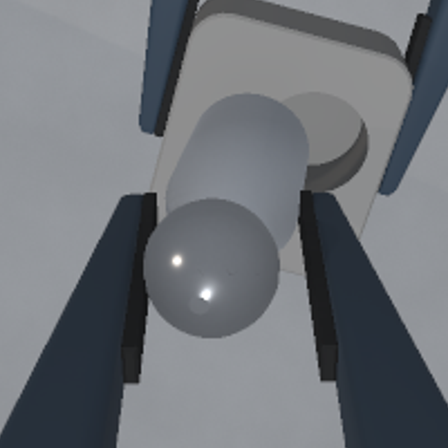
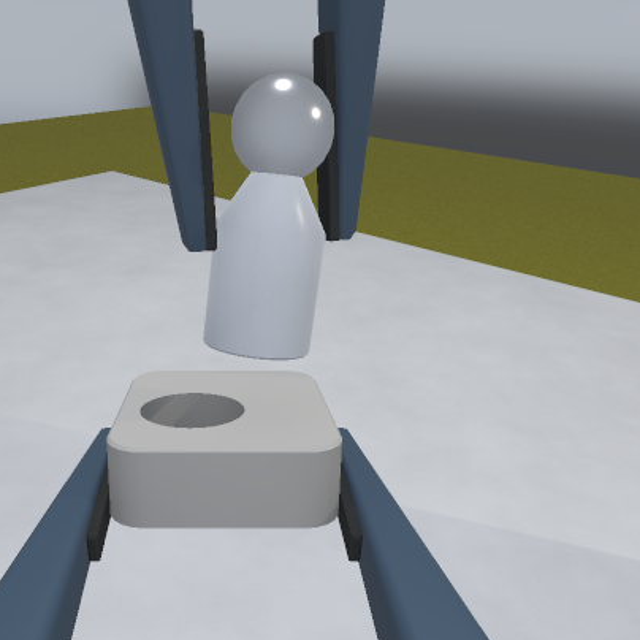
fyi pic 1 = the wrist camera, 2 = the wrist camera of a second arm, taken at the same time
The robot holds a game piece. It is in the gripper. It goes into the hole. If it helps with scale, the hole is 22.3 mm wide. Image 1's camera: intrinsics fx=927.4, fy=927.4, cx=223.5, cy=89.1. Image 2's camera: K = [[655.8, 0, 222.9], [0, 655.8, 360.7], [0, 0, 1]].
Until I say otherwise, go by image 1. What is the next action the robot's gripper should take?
Swing the game piece's tail end 6° to the right, pivoting on its leading end. Shift the game piece 12.0 mm to the right and 5.9 mm further from the camera. Then guide it straight in.
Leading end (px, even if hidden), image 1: [250, 147]
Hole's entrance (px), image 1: [312, 143]
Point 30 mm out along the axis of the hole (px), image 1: [320, 215]
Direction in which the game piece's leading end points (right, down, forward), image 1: [0.16, -0.35, 0.93]
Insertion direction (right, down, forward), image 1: [0.05, -0.35, 0.93]
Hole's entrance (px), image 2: [192, 409]
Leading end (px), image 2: [255, 347]
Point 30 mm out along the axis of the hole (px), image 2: [190, 268]
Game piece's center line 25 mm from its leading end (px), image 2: [270, 223]
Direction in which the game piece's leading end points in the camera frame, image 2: [-0.11, 0.97, 0.24]
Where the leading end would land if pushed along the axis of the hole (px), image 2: [254, 412]
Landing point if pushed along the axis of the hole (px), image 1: [252, 118]
